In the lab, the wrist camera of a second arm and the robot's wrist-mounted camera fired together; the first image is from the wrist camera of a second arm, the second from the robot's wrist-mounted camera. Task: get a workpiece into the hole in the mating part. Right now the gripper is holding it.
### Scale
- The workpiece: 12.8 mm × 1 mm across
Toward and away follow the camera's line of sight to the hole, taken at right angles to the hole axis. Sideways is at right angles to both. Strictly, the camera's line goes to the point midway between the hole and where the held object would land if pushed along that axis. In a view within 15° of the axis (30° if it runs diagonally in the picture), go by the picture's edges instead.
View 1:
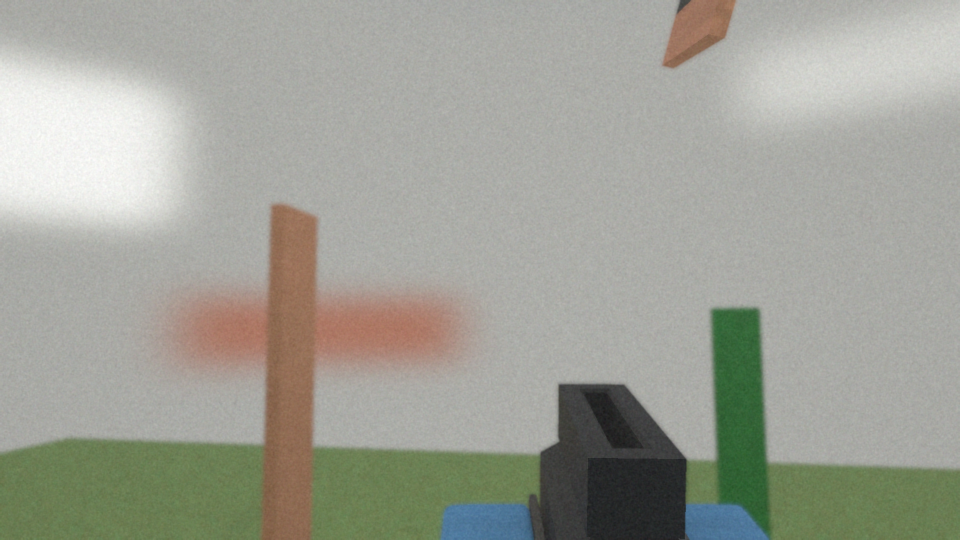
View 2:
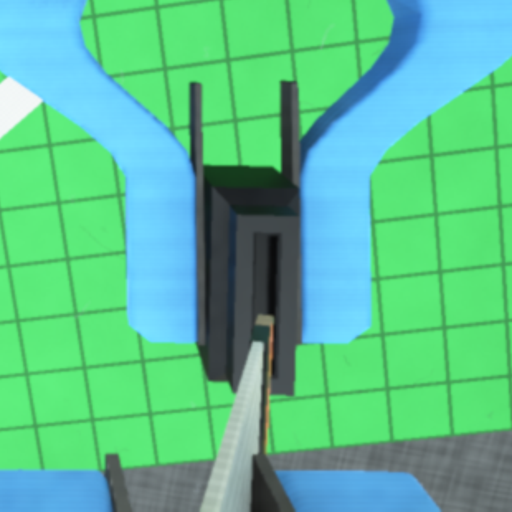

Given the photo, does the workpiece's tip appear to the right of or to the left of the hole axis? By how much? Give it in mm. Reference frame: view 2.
Left, 4.2 mm

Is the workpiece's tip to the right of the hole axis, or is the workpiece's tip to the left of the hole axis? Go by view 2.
Left

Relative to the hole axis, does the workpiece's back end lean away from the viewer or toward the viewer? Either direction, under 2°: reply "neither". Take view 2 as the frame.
Toward

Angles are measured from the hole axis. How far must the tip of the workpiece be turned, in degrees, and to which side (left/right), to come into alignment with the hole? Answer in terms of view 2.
8 degrees, left

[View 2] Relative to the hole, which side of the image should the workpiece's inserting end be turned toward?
Left

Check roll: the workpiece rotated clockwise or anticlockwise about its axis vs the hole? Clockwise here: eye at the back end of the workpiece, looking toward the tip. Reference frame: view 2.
Clockwise

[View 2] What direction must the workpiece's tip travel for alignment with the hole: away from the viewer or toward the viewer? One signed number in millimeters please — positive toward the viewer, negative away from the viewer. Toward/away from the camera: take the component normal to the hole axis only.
-3.0

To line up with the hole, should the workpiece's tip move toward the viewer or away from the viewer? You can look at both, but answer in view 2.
Away
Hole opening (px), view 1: (609, 413)
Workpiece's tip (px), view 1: (688, 54)
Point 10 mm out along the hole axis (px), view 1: (611, 282)
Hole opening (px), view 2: (265, 305)
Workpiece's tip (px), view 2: (261, 406)
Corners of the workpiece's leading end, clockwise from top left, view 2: (258, 314), (273, 316), (264, 500), (249, 497)
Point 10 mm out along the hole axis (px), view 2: (286, 340)
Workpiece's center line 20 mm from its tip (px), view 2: (241, 505)
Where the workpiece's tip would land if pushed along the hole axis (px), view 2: (213, 298)
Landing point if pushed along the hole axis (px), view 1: (679, 416)

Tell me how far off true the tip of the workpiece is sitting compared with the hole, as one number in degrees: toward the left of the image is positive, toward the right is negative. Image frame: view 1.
14°

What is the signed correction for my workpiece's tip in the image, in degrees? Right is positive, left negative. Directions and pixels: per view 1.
14°

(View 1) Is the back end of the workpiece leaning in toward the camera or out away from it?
toward

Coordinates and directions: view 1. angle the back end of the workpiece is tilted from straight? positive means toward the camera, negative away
+4°
